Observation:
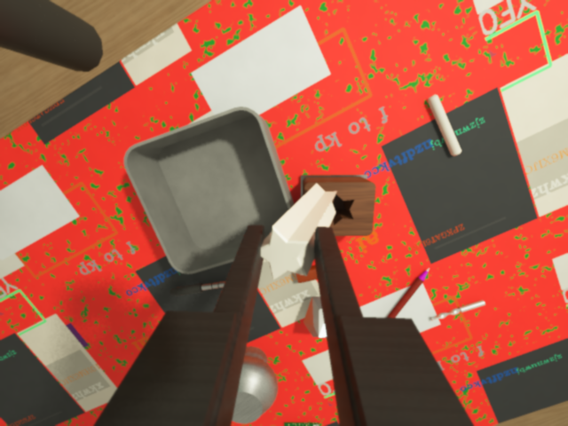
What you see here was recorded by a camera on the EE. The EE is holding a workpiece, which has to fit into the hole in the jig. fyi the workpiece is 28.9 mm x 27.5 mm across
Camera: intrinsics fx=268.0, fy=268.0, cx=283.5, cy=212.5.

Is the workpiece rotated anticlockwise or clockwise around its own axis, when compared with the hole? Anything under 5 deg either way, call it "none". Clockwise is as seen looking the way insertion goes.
none
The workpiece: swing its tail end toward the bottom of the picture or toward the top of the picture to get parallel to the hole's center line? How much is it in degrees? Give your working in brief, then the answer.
Tip at [321, 200]
50 mm back along its center line: [308, 218]
If it were straight, that would be at [329, 216]
The difference has a component of 3.5 px toward the bottom of the picture
At about 1.46 px/mm, that's 3.5 / 1.46 = 2.4 mm
Its tail end leans asin(2.4 / 50) = 3° that way, so its tip points toward the top of the picture
Answer: 3 deg up
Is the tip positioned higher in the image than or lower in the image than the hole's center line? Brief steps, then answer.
Tip at [321, 200], hole at [340, 209]
Gap along the axis ≈ 14.6 mm
Pushed straight in, it lands at [319, 197]
Its miss has a component of 12.4 px toward the top of the picture
Scale that way ≈ 1.09 px/mm
Offset = 12.4 / 1.09 = 11.4 mm
Answer: higher
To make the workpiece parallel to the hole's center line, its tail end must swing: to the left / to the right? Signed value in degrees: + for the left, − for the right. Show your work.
Tip at [321, 200]
50 mm back along its center line: [308, 218]
If it were straight, that would be at [329, 216]
The difference has a component of 20.9 px to the left
At about 1.52 px/mm, that's 20.9 / 1.52 = 13.7 mm
Its tail end leans asin(13.7 / 50) = 16° that way, so its tip points to the right
Answer: -16
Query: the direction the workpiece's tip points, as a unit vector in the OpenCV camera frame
[0.30, -0.29, 0.91]
